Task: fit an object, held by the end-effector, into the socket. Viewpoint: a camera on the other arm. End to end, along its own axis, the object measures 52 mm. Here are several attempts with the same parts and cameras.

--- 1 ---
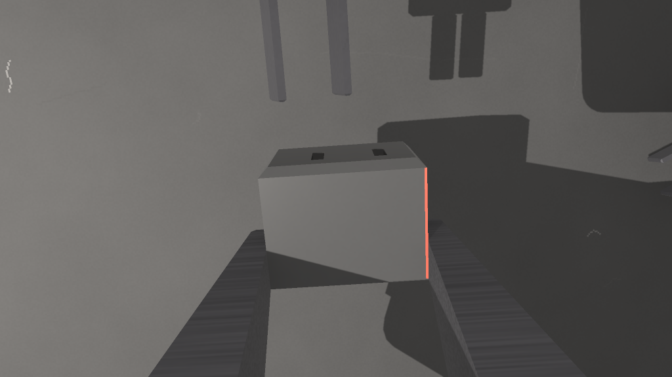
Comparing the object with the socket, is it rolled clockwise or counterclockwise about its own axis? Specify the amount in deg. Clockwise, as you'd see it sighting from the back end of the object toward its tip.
22° counterclockwise
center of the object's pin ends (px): [310, 98]
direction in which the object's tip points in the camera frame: [0.07, 0.96, 0.27]

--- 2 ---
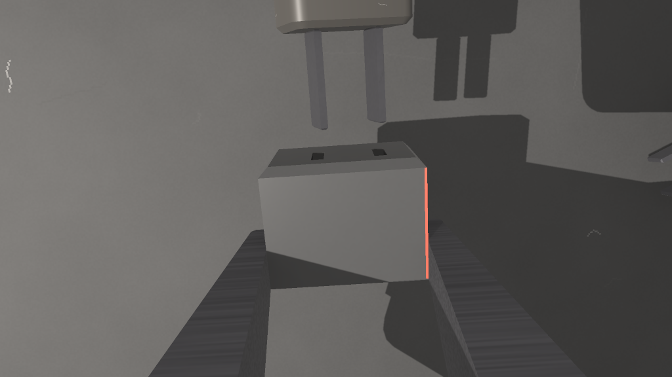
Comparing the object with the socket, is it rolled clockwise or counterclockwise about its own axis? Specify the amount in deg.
20° counterclockwise
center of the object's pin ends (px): [348, 124]
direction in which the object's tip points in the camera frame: [0.07, 0.96, 0.28]

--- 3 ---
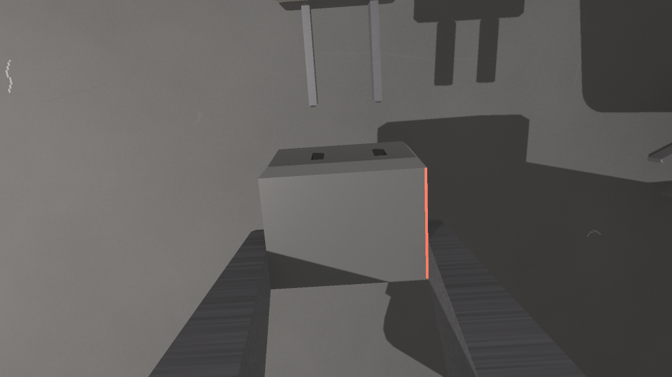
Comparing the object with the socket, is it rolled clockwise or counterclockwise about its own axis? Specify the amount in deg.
0°
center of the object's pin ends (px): [345, 103]
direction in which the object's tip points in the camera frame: [0.07, 0.96, 0.27]

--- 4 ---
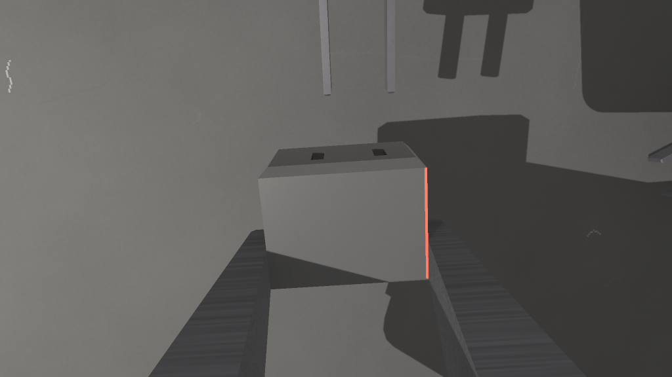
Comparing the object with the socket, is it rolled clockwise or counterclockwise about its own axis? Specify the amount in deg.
1° clockwise
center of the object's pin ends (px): [358, 92]
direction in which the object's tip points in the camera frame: [0.04, 0.94, 0.35]

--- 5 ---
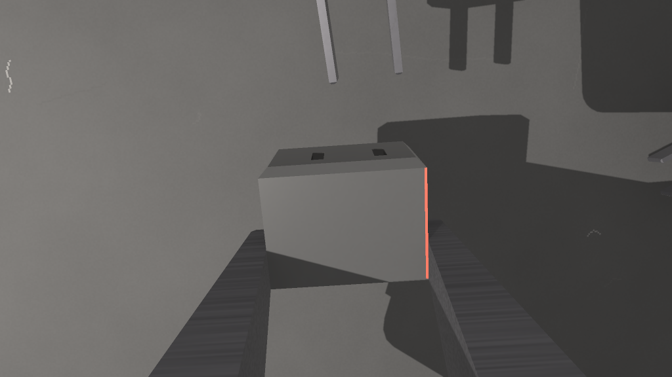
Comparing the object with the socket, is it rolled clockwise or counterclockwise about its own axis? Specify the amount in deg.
4° clockwise
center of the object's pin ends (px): [366, 77]
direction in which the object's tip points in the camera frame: [0.15, 0.93, 0.34]

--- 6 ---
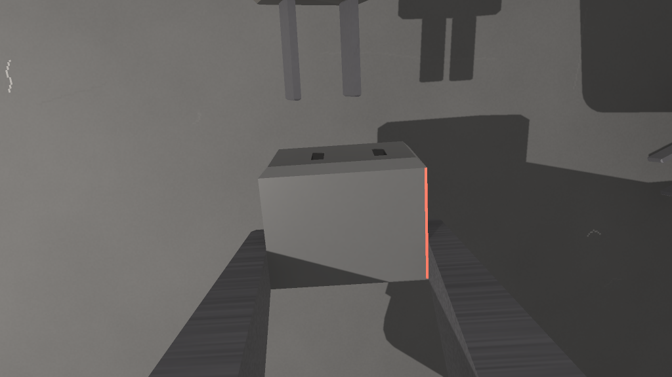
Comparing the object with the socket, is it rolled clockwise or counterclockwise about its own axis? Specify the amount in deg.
21° counterclockwise
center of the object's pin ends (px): [323, 98]
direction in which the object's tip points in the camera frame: [0.05, 0.97, 0.24]

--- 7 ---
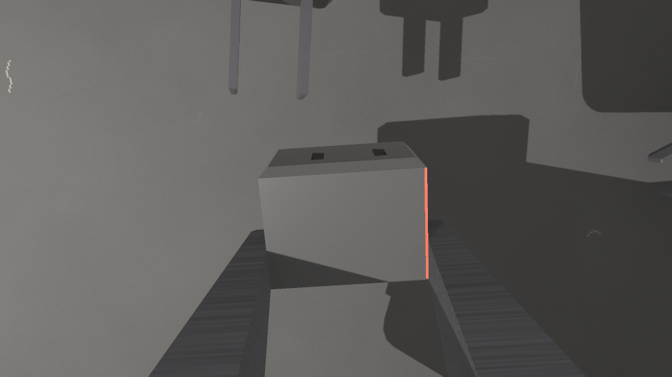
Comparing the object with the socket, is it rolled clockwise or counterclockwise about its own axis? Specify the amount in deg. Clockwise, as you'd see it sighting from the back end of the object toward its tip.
11° counterclockwise
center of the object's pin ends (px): [267, 95]
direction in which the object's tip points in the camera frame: [-0.05, 1.00, 0.07]
